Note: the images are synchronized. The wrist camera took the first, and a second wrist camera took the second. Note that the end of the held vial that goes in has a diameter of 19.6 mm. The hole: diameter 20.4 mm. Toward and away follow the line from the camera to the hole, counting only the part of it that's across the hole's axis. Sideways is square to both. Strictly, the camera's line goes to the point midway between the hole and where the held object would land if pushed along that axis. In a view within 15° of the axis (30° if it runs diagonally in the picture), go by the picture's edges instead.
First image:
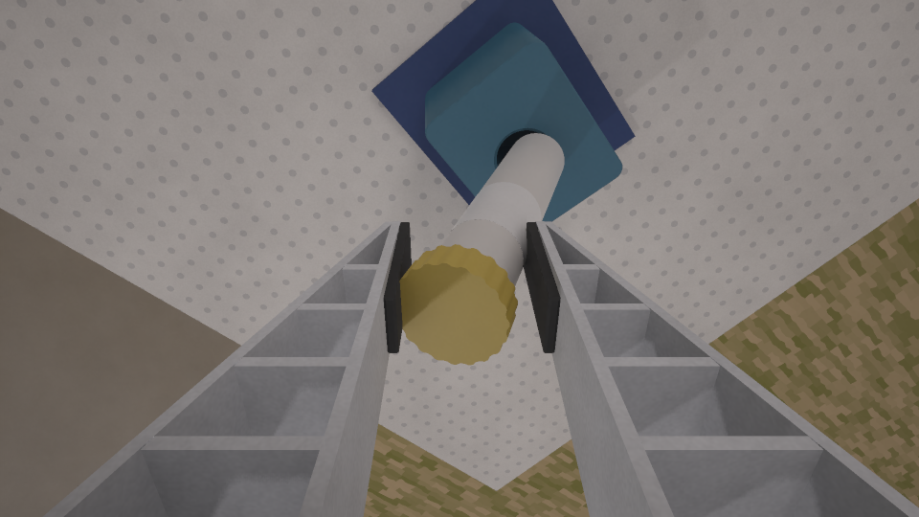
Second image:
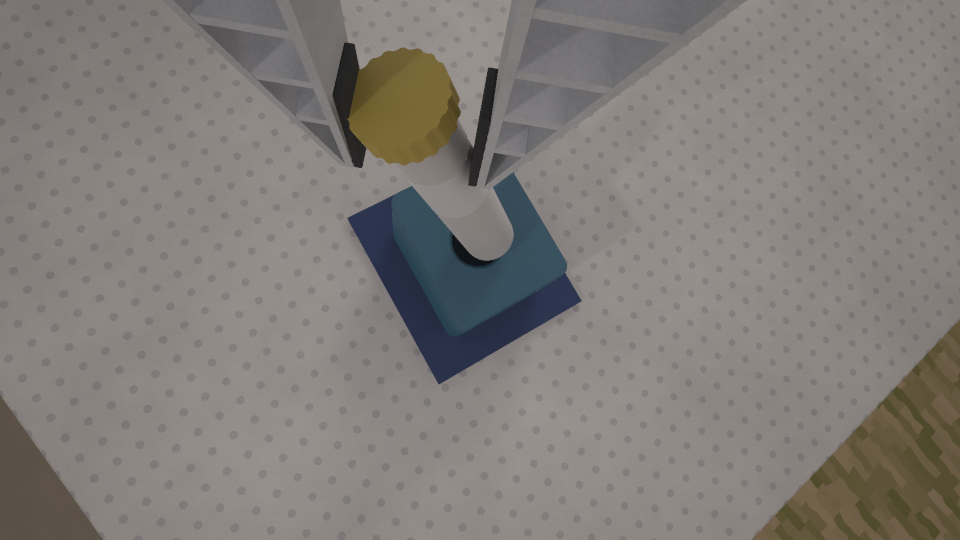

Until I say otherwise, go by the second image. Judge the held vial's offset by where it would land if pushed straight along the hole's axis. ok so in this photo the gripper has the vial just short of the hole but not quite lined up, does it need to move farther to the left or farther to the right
farther to the left
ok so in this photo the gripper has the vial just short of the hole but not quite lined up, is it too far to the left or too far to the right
too far to the right
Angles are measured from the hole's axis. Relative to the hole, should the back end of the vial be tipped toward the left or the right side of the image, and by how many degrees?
Toward the right side, 19 degrees
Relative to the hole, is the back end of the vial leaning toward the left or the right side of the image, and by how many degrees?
Toward the left side, 19 degrees
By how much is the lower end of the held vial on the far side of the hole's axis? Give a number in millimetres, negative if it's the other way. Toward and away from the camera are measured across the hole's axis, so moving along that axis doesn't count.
2
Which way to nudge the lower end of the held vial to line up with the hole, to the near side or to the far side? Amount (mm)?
Near side, 2 mm
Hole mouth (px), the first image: (524, 158)
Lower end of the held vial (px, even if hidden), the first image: (536, 159)
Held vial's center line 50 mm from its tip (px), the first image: (505, 217)
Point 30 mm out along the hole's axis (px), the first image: (540, 191)
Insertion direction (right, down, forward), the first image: [-0.05, -0.51, 0.86]
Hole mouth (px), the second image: (477, 240)
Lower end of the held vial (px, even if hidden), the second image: (488, 236)
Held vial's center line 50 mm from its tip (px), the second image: (455, 186)
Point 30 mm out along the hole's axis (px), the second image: (489, 219)
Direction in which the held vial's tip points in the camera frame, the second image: [0.22, 0.24, 0.94]
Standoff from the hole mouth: 4 mm
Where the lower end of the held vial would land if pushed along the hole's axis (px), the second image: (487, 239)
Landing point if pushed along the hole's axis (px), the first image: (534, 155)
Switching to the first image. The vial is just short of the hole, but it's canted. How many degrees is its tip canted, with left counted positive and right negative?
-18°
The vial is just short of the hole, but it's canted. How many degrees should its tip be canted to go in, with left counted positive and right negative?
+18°
